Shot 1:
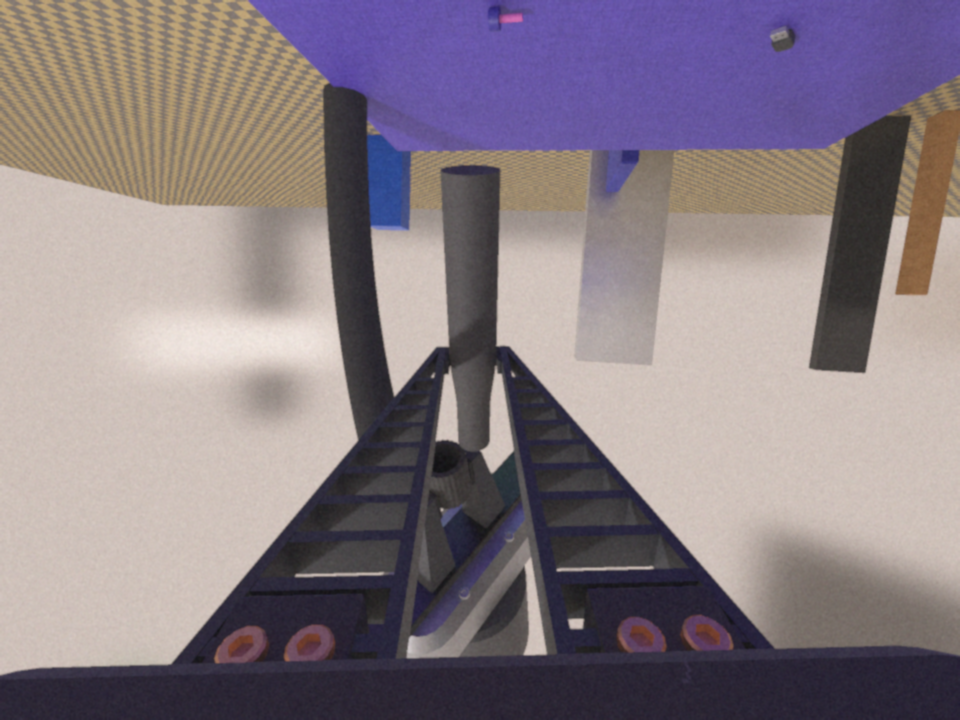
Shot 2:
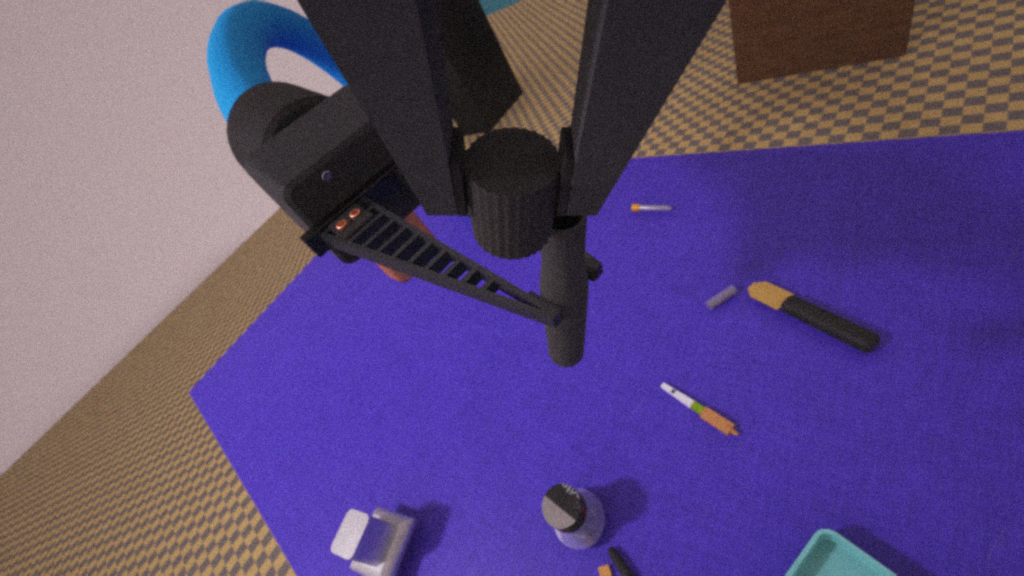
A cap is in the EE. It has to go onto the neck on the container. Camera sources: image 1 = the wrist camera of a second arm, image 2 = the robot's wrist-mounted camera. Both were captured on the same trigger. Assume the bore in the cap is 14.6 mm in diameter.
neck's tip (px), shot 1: x=474, y=440
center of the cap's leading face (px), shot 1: x=442, y=457
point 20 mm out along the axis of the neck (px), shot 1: x=474, y=474
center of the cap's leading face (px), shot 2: x=512, y=227
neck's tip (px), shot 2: x=561, y=213
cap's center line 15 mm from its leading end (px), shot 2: x=512, y=182
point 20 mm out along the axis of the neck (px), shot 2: x=559, y=153
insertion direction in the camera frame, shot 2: [0.13, 0.48, 0.87]
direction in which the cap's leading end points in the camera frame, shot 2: [0.00, 0.49, 0.87]
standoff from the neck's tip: 4.2 mm
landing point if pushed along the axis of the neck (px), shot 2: x=514, y=237
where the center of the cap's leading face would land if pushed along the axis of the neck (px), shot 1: x=441, y=450

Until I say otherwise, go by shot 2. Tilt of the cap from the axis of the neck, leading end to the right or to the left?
left

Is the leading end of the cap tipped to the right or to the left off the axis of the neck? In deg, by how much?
7° left

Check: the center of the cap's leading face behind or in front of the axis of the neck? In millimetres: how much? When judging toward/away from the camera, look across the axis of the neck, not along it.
5.6 mm in front

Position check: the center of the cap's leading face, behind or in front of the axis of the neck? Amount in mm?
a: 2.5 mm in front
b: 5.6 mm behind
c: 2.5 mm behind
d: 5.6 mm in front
d
